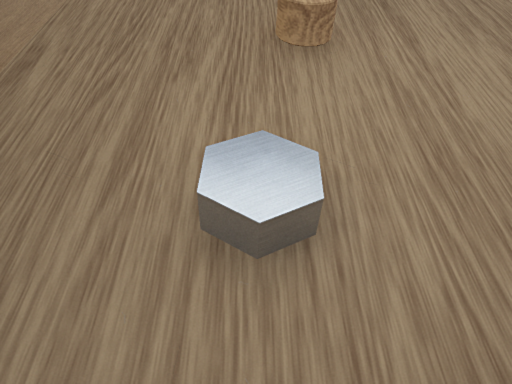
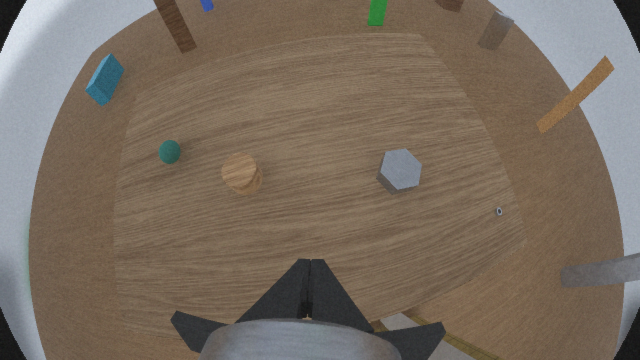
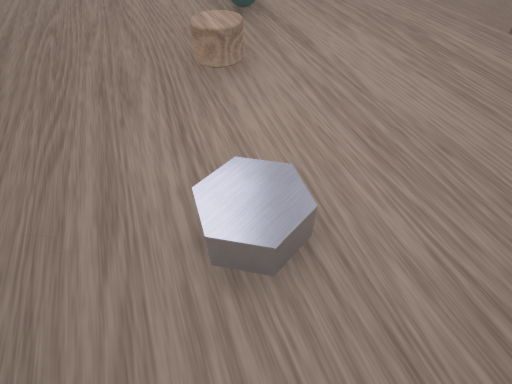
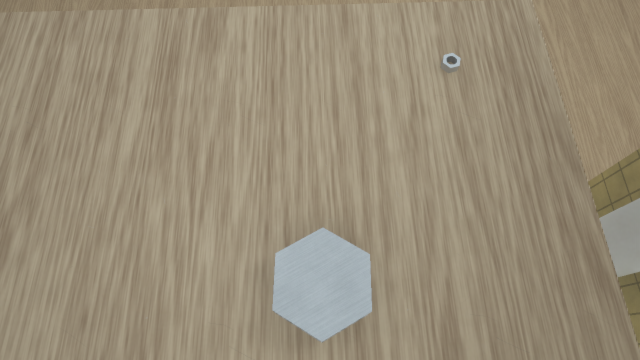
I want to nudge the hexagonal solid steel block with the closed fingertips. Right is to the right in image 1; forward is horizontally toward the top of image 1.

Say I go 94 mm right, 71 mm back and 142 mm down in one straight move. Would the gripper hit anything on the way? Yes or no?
No
